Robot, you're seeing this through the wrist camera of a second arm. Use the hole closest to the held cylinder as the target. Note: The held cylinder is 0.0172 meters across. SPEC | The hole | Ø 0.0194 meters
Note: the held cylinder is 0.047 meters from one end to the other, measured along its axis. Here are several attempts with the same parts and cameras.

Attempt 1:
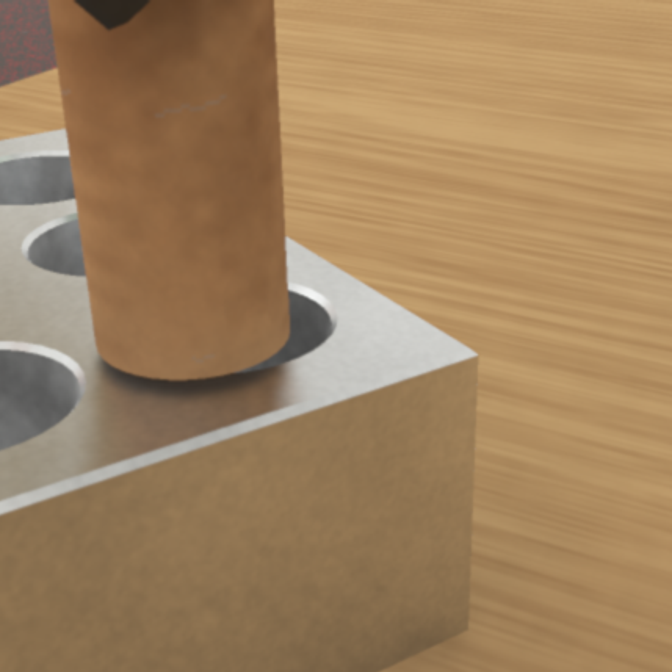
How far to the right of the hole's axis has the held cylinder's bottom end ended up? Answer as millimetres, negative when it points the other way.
-3.1
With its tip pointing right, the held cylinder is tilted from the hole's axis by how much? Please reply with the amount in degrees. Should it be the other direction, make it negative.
0
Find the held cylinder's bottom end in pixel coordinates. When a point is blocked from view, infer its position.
[193, 333]
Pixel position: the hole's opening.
[227, 321]

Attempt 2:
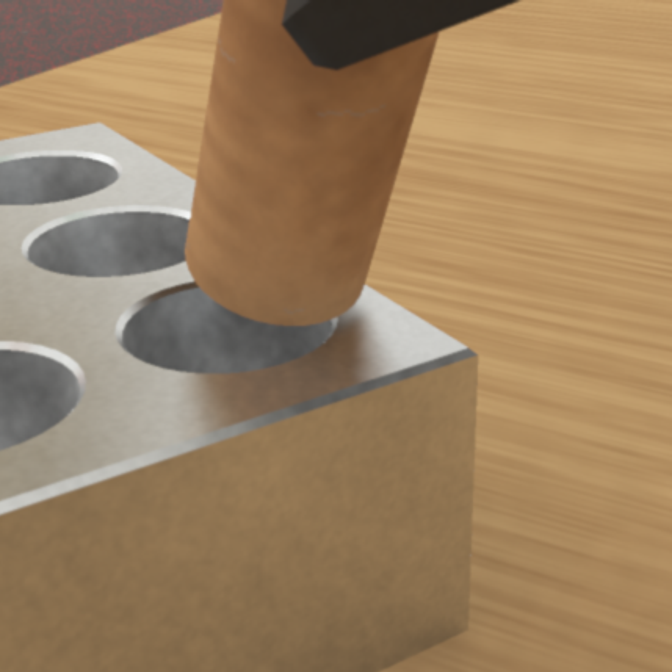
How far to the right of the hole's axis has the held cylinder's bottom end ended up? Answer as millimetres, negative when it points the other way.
4.9
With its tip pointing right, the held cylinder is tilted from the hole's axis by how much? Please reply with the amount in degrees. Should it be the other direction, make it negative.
-12
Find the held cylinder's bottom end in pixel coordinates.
[276, 262]
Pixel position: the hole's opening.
[227, 321]
